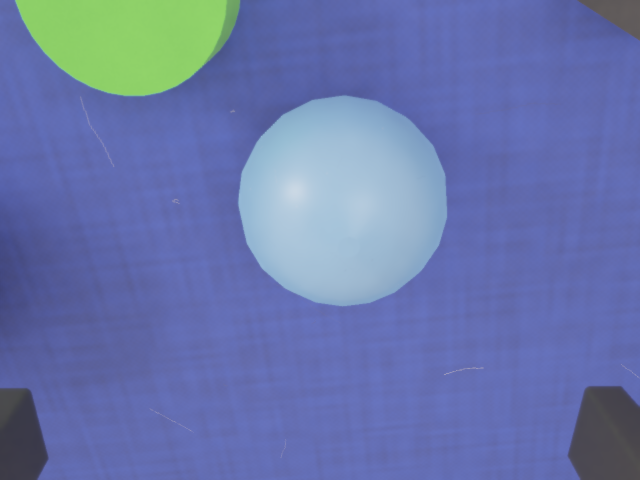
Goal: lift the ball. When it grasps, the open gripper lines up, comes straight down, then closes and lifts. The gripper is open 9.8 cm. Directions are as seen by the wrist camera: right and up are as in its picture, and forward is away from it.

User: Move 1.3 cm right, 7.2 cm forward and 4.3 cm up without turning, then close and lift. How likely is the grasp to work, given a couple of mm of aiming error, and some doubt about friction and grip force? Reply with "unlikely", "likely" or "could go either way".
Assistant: could go either way

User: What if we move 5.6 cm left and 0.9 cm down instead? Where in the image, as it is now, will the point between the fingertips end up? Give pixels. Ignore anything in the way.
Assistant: (6, 475)

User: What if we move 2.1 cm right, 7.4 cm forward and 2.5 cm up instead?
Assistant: (379, 267)
